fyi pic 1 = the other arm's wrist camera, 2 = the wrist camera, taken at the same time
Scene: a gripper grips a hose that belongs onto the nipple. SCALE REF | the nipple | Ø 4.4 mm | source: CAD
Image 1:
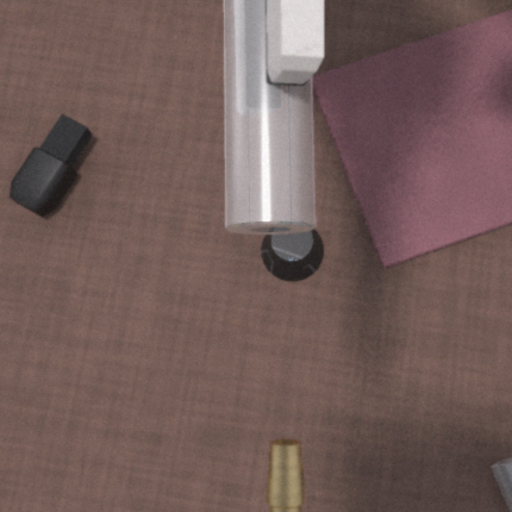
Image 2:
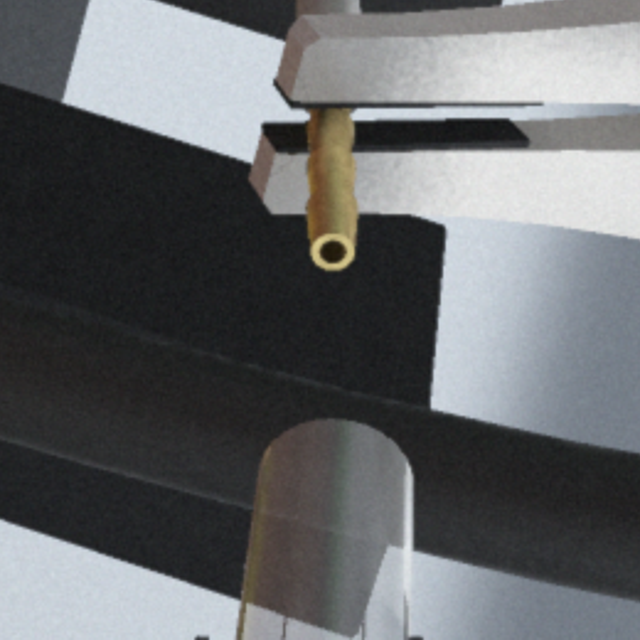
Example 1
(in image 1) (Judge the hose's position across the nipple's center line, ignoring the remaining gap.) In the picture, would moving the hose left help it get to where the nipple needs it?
No
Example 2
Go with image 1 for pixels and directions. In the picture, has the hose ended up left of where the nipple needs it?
Yes
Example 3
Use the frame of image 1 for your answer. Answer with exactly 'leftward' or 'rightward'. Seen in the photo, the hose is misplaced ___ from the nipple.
leftward
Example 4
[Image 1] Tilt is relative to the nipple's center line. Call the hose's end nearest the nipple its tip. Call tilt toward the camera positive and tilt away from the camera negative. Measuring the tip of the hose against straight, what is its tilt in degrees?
+4°
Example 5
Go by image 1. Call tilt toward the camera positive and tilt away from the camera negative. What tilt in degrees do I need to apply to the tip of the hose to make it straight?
-4°
